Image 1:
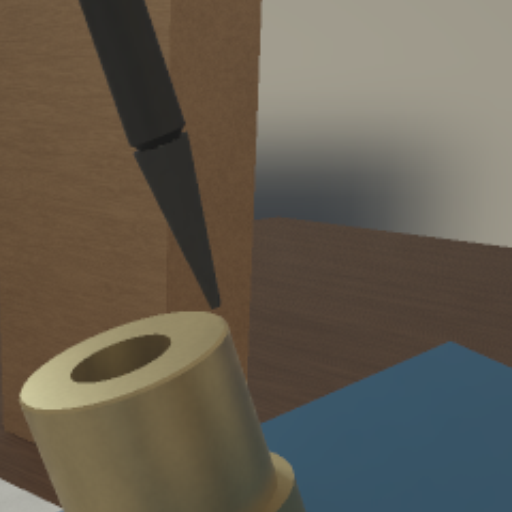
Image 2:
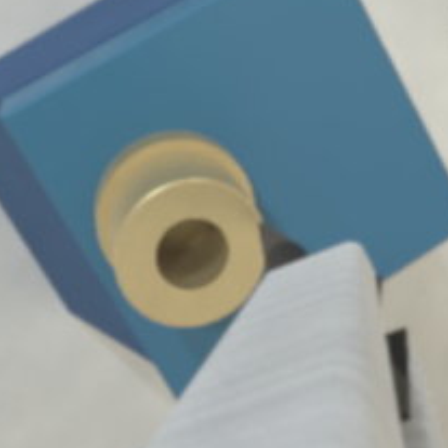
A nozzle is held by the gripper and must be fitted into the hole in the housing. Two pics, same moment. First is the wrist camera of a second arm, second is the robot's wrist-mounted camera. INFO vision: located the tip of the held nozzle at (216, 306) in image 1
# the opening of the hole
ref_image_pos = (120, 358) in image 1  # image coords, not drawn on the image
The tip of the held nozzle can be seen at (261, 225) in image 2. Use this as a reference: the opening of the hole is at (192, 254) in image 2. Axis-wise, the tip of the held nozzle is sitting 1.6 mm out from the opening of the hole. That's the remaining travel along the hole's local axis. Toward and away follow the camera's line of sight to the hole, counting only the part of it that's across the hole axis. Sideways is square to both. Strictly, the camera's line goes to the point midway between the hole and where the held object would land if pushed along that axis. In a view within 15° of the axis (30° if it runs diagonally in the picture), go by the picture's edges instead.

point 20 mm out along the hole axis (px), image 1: (60, 196)
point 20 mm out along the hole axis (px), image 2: (211, 300)
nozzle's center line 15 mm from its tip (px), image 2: (279, 252)
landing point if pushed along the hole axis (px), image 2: (259, 223)
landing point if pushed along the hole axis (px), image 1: (220, 319)
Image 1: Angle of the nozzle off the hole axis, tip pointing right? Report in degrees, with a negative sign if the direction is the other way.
1
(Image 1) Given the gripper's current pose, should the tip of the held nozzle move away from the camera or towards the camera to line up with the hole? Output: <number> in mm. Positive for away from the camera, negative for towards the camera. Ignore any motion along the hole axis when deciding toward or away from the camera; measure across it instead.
-0.9
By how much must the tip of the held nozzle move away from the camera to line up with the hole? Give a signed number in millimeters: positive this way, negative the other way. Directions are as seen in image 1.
-0.9
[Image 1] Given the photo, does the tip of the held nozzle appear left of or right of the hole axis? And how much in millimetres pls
right, 12.4 mm
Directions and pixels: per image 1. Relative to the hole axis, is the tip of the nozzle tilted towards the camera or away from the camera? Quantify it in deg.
towards, 3°
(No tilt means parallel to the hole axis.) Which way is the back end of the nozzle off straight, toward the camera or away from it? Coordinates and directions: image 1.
Away from the camera, by 3°.
